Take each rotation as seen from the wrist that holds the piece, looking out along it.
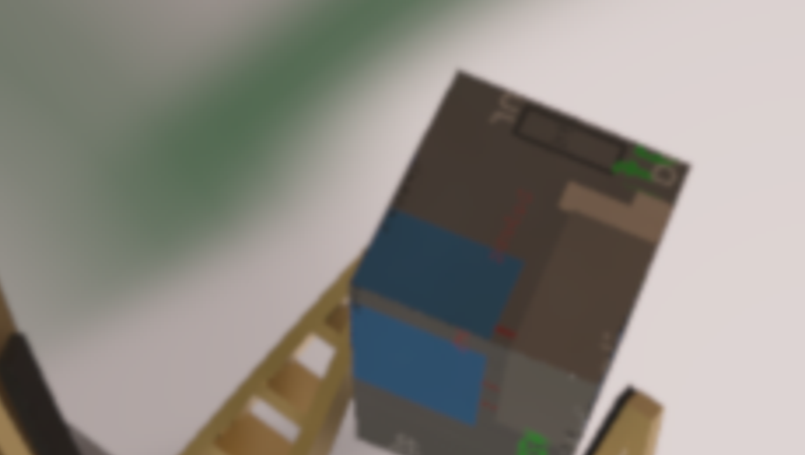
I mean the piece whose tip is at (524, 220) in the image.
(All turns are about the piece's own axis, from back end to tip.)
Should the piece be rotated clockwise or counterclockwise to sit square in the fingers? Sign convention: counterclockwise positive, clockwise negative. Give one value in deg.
14

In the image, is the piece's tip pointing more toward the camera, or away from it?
toward
